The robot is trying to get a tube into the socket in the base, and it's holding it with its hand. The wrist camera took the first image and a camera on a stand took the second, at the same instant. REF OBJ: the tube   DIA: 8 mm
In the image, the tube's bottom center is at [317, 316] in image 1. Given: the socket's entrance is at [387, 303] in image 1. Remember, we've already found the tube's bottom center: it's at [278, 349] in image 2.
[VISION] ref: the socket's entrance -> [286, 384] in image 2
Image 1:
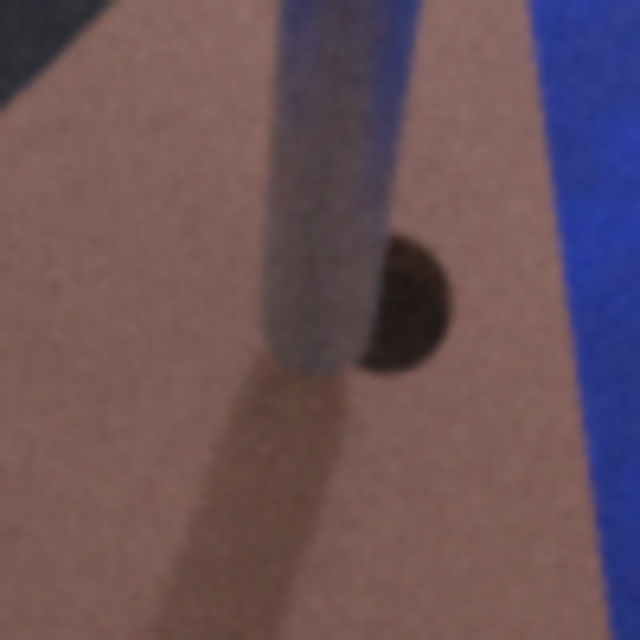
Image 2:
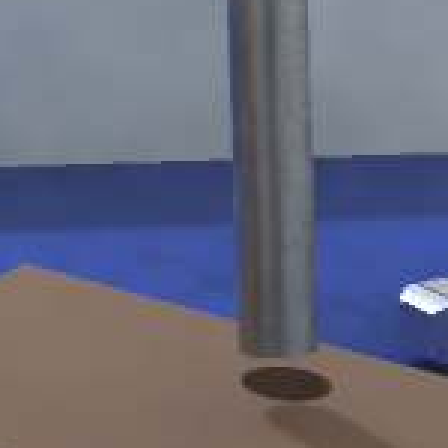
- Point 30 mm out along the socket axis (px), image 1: [388, 214]
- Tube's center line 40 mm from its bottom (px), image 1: [343, 59]
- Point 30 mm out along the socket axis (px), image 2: [312, 101]
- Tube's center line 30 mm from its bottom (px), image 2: [268, 51]
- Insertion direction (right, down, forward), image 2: [-0.08, 0.96, 0.27]
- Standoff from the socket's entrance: 5.5 mm
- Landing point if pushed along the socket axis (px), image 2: [273, 401]
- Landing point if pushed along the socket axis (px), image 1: [318, 330]

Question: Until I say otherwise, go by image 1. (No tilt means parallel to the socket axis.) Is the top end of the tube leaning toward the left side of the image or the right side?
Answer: Right side

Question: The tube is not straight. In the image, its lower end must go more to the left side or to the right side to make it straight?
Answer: right

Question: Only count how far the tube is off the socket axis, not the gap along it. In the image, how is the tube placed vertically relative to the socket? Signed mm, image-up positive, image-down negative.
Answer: -1.7 mm

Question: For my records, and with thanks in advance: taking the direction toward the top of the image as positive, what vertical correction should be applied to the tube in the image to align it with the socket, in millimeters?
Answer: +1.7 mm

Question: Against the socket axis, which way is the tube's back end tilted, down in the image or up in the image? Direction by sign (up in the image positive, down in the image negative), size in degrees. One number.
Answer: 10

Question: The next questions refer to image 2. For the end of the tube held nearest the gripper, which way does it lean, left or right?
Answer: left
